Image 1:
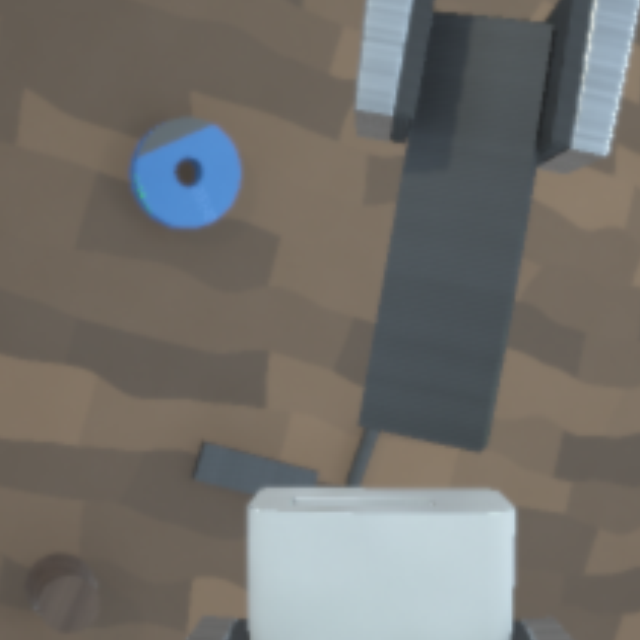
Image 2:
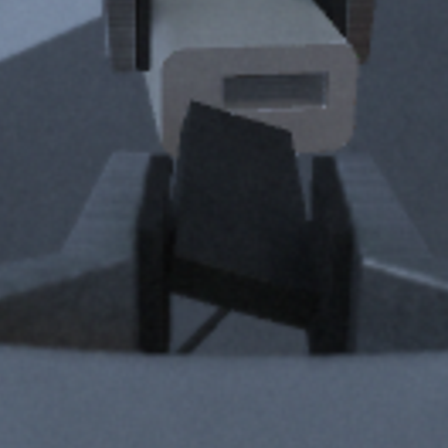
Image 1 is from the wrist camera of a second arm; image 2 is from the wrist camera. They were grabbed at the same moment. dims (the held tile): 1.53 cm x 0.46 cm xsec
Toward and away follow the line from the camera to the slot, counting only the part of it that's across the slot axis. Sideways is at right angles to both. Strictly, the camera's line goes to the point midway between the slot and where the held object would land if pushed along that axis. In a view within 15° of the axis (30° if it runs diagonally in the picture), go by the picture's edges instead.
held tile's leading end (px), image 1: [422, 437]
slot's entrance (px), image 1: [362, 501]
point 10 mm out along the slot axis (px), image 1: [362, 418]
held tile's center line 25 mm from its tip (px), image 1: [459, 233]
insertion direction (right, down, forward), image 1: [-0.01, 1.00, -0.10]
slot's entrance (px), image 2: [275, 92]
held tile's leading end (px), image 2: [236, 129]
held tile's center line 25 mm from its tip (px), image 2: [238, 194]
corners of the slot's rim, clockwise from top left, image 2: [222, 77], [327, 73], [325, 106], [221, 111]
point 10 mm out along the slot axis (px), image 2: [289, 118]
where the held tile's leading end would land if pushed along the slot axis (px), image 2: [227, 109]
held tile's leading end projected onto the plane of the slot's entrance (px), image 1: [421, 498]

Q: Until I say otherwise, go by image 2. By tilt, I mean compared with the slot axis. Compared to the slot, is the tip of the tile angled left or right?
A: Right.

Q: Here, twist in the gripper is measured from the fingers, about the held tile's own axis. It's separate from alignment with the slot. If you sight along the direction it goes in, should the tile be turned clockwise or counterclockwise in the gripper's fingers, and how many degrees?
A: Counterclockwise, 18 degrees

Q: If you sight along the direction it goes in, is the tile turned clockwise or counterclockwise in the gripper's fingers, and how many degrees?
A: Clockwise, 18 degrees

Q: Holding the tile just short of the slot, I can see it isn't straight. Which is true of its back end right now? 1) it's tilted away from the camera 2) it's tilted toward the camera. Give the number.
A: 2

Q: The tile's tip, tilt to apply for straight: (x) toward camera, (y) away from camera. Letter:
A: x

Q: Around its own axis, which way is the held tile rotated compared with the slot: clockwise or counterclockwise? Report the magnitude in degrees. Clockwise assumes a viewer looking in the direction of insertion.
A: 18° clockwise

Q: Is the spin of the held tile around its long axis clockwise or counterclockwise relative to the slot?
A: clockwise
